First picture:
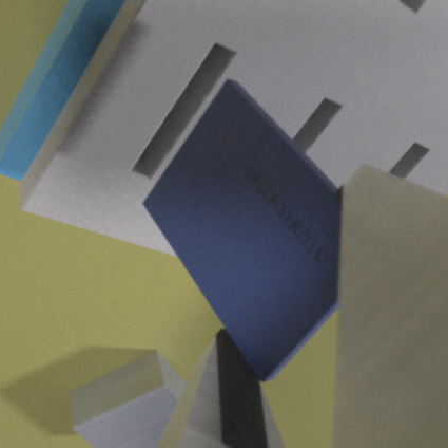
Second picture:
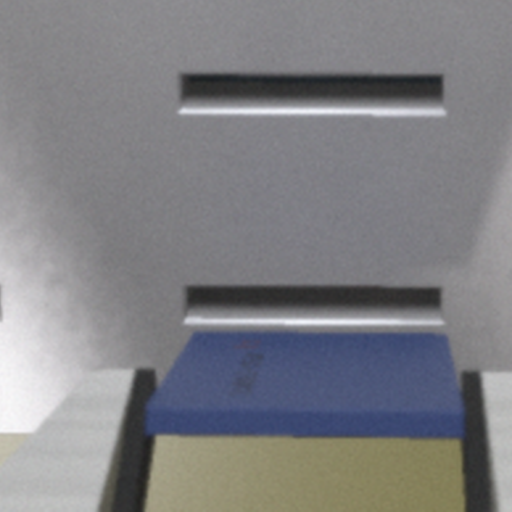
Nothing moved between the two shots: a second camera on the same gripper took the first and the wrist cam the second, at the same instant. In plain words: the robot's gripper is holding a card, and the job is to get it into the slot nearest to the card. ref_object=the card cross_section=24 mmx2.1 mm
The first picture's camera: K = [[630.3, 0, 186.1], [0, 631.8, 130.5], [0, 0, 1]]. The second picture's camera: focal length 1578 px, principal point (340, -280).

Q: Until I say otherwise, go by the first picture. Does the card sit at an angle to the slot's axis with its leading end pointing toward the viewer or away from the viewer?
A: Toward
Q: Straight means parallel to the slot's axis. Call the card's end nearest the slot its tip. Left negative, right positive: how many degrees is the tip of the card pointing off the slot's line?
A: -14°
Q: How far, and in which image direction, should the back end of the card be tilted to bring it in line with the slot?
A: 14° to the left
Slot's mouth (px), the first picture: (180, 114)
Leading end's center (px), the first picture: (186, 143)
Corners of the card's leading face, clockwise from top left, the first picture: (226, 77), (236, 80), (151, 203), (141, 202)
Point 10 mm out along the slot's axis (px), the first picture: (195, 152)
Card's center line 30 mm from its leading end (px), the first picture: (314, 305)
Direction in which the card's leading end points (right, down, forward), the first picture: [-0.51, -0.63, 0.59]
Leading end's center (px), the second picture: (320, 343)
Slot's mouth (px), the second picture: (313, 304)
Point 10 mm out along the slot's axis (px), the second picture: (309, 362)
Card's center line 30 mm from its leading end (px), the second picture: (305, 417)
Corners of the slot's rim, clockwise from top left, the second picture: (185, 287), (441, 289), (441, 322), (185, 320)
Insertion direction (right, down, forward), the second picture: [0.02, -0.17, 0.98]
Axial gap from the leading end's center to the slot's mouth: 6.8 mm
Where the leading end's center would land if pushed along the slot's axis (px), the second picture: (322, 304)
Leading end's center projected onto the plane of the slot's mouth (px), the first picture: (177, 119)
